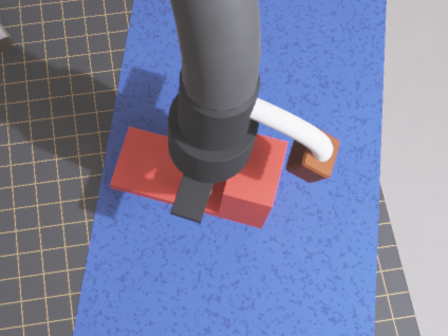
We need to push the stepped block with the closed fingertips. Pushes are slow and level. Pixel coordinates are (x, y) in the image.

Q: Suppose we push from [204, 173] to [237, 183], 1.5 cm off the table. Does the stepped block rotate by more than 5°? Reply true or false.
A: false
